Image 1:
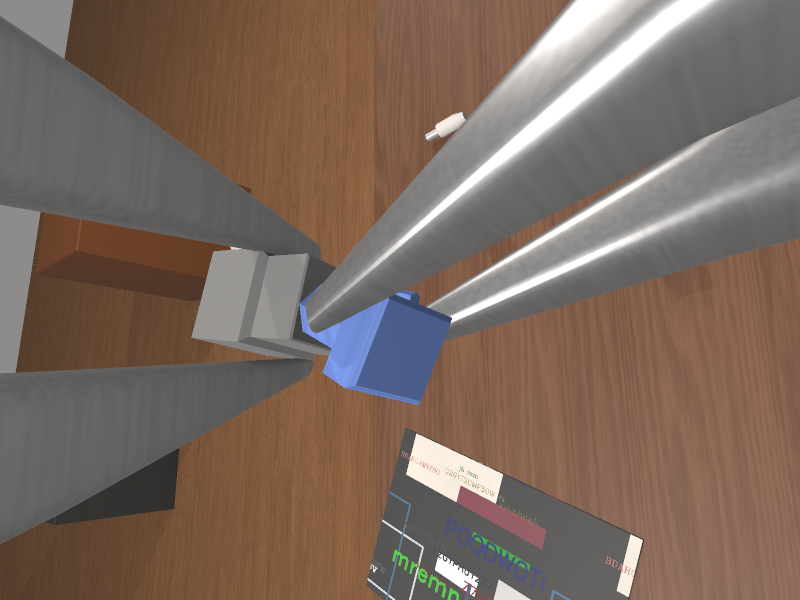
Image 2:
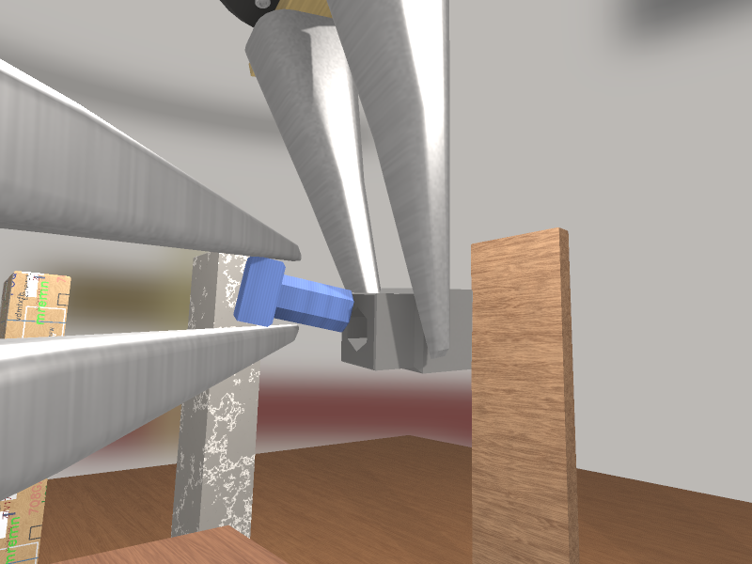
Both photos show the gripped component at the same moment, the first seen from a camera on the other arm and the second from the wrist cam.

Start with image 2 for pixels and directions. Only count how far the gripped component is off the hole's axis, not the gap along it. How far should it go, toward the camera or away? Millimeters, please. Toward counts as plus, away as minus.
+1.5 mm
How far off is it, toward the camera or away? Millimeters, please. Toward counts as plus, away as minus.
-1.5 mm
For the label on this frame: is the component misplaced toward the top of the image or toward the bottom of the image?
Top
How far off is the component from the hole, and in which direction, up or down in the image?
4.7 mm up
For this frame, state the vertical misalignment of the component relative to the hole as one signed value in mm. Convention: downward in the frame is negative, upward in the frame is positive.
+4.7 mm
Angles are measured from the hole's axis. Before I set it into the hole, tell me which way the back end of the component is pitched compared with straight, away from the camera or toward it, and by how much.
Away from the camera by 15.4°
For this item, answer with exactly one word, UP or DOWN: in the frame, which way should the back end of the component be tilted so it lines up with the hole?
DOWN
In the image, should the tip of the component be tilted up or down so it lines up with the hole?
up
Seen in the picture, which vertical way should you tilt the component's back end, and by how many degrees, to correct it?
Down, 12.9°
